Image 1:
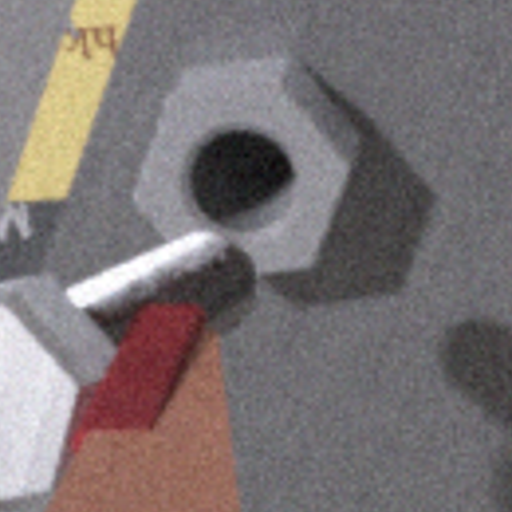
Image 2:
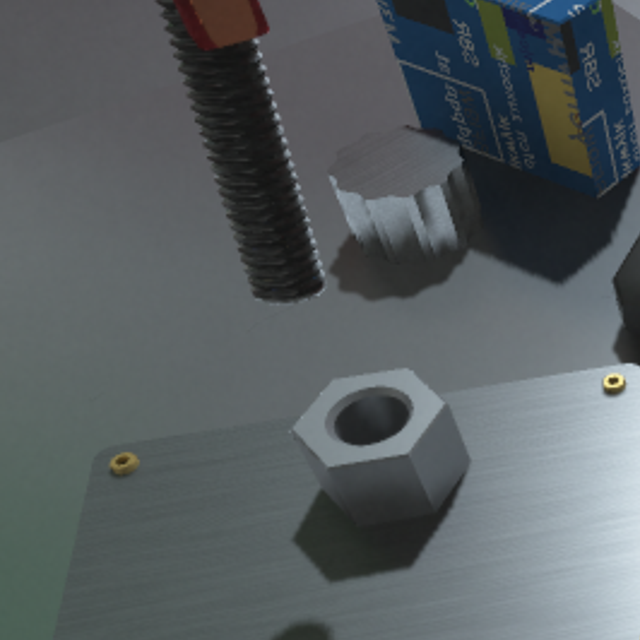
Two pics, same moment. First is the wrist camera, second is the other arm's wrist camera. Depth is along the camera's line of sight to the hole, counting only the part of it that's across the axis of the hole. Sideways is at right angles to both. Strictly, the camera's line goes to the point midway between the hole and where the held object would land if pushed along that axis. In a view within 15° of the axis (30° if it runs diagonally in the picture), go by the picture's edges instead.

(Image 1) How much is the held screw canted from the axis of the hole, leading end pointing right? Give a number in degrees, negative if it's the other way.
13
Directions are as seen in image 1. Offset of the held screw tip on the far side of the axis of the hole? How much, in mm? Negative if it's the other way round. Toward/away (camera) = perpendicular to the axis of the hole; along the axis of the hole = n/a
2
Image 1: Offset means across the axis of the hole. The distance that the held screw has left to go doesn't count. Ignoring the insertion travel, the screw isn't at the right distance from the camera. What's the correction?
Bring it closer to the camera.
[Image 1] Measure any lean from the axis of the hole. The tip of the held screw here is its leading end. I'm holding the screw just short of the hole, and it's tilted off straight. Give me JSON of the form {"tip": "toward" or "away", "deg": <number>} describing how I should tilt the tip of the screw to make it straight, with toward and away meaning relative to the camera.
{"tip": "toward", "deg": 4}
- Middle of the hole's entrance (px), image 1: [241, 184]
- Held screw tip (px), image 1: [211, 282]
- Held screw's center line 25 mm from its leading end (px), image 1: [121, 330]
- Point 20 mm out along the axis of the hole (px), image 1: [219, 239]
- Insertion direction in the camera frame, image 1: [0.01, -0.26, 0.97]
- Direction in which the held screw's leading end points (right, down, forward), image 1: [0.19, -0.10, 0.98]
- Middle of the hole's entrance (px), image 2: [369, 415]
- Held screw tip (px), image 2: [290, 290]
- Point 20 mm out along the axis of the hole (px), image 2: [323, 319]
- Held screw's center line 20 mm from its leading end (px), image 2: [248, 152]
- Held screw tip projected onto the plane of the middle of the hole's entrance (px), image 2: [355, 421]
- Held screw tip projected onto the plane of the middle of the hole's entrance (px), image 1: [241, 204]
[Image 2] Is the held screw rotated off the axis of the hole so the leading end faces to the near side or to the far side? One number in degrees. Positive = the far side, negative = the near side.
-11
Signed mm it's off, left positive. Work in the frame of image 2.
2 mm
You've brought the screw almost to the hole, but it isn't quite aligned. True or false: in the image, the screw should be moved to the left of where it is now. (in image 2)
False
